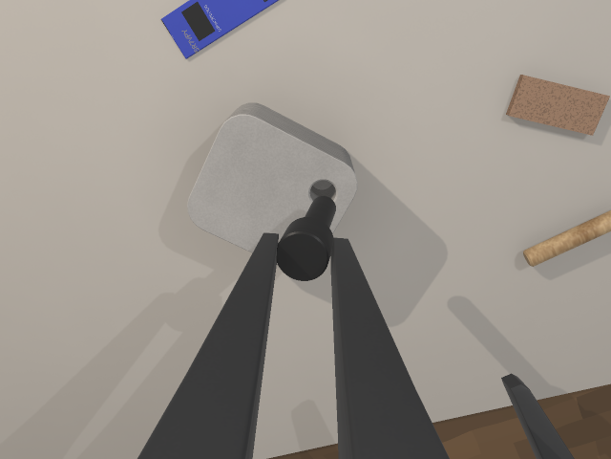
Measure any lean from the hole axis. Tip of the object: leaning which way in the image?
Right
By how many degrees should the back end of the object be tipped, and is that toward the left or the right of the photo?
9°, toward the right.
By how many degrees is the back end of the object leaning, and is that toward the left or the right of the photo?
9°, toward the left.
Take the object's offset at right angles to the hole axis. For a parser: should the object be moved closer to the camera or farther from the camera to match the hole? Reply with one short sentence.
It should be moved closer to the camera.
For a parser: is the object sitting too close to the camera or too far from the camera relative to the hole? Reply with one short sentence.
It is too far from the camera.
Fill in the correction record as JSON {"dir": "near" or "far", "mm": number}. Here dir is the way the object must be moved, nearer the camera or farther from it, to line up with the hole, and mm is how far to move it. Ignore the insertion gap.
{"dir": "near", "mm": 1}
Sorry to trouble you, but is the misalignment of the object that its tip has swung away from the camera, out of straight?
Yes
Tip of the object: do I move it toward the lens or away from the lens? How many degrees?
Toward the lens, 2°
